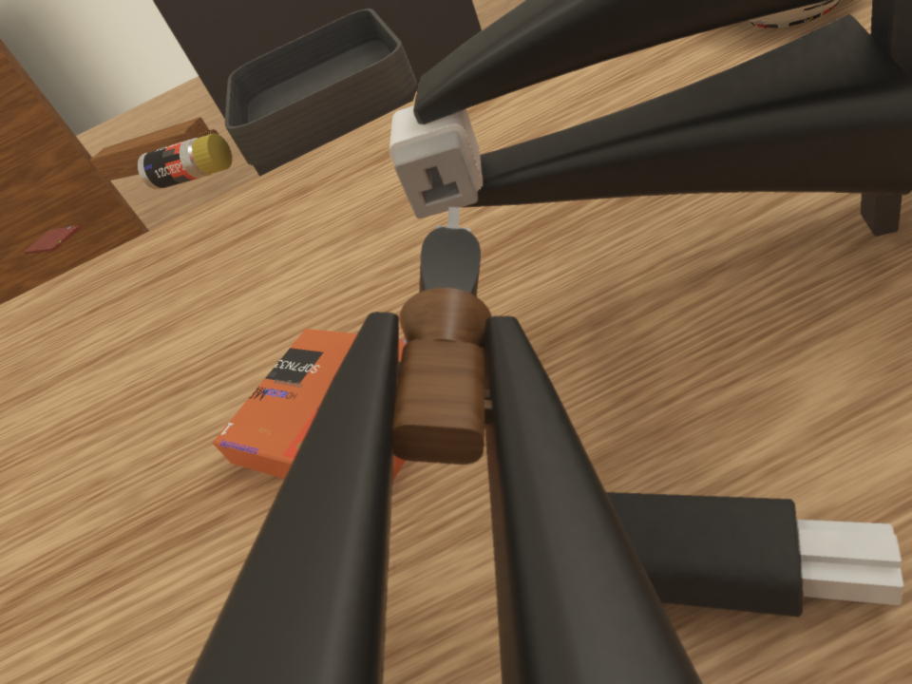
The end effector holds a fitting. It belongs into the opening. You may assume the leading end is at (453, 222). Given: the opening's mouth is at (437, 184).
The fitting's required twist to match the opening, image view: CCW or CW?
CCW
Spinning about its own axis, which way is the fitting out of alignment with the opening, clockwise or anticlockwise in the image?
It's out clockwise.
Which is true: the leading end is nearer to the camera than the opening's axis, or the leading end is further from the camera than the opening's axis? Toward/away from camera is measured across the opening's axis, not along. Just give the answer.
Further
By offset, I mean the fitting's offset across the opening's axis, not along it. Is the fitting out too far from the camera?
Yes
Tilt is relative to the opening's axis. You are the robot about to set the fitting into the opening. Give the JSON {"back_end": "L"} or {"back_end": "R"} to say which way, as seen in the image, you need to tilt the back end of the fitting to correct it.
{"back_end": "R"}
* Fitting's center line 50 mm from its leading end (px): (442, 370)
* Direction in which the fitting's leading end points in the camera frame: [0.04, -0.65, 0.76]
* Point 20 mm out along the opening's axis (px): (437, 234)
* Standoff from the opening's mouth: 10 mm
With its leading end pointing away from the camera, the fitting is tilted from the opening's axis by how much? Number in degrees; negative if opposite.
5
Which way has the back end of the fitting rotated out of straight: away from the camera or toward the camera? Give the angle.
Toward the camera, 5°
